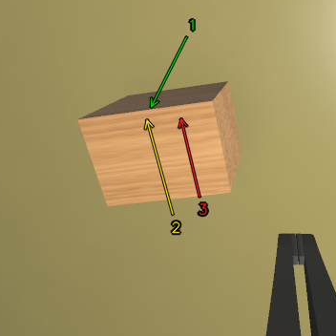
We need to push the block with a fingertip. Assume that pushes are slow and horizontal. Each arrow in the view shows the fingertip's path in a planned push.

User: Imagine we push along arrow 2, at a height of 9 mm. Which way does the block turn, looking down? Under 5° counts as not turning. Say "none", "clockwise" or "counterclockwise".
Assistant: clockwise
